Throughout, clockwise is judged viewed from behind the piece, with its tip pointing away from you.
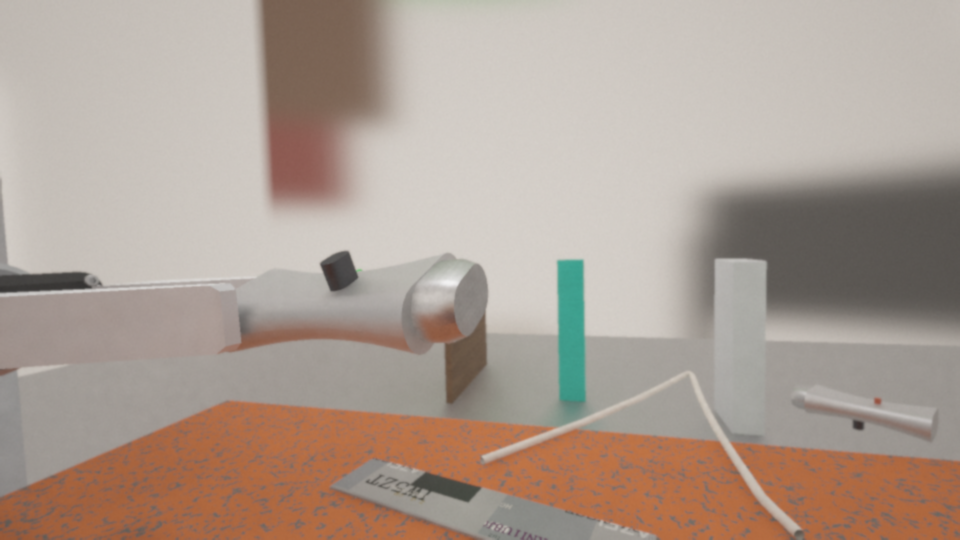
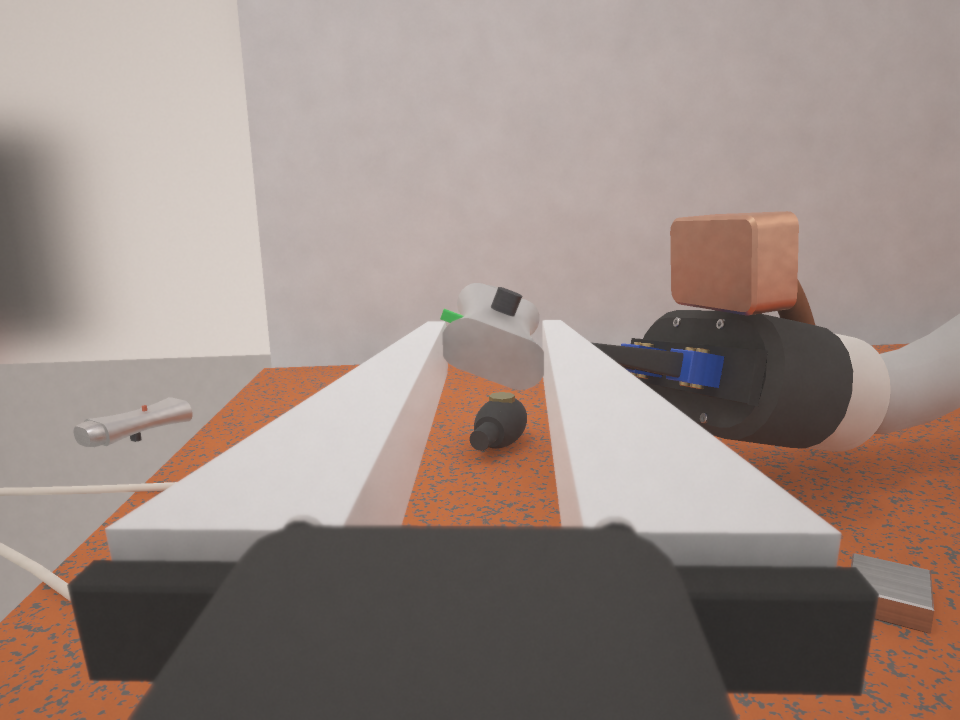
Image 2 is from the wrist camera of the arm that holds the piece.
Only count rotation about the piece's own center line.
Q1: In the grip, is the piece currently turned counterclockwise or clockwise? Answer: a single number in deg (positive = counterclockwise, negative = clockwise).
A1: -22

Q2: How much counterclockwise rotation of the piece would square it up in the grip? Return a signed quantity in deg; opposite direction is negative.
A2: +22

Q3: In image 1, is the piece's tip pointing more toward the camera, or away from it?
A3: toward
